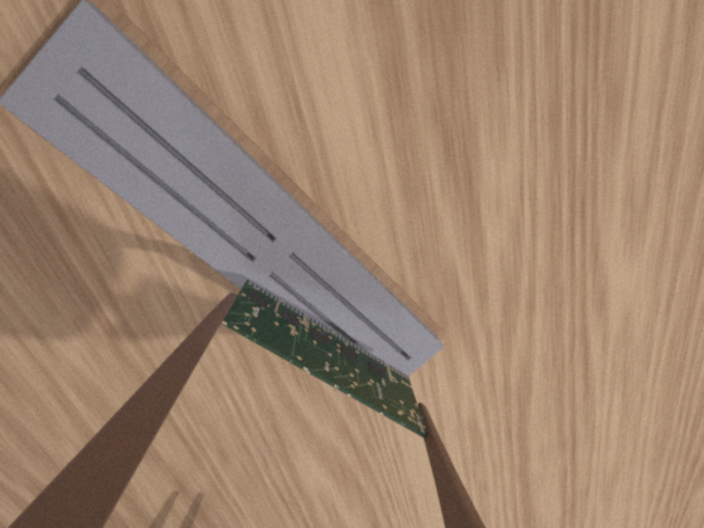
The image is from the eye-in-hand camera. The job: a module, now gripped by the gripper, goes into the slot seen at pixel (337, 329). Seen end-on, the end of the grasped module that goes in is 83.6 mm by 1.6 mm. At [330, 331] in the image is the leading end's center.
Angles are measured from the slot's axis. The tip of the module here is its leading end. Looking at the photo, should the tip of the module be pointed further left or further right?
It should be pointed further left.
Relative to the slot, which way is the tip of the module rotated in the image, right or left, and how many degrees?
Right, 7 degrees
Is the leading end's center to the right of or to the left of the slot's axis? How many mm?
Left, 3 mm
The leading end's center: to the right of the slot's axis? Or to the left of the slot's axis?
Left
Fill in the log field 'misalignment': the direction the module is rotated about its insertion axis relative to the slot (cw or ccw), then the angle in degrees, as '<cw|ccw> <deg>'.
ccw 12
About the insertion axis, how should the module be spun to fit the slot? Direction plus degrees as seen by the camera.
CW 12°
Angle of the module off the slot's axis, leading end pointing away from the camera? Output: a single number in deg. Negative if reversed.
9
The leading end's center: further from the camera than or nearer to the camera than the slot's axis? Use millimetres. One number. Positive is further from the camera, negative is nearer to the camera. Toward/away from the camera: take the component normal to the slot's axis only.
-8
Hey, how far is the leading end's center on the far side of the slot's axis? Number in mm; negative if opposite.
-8
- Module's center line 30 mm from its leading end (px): [330, 369]
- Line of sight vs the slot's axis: 35°
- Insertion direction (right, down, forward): [-0.20, -0.41, 0.89]
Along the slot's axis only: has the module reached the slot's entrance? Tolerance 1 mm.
No
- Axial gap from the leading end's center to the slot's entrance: 12 mm
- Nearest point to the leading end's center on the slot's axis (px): [341, 344]
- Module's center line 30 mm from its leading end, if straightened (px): [343, 377]
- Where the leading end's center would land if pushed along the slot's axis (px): [326, 316]
